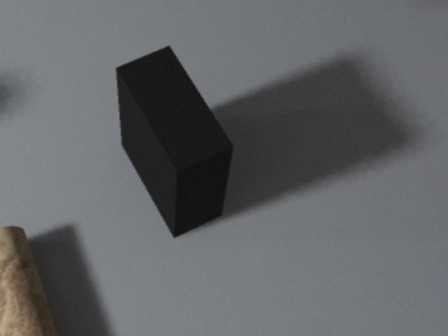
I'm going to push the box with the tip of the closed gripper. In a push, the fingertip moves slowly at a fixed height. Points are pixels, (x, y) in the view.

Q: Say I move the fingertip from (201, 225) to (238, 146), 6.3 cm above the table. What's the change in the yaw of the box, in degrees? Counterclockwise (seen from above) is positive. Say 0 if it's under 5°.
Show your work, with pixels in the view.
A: In the view, it goes mostly up.
The center of mass is at (171, 145). Projected to the push's height, it's at (172, 132).
The push's line passes right of the center of mass.
Pushing up, right of the center of mass, turns it counterclockwise.
Answer: 38
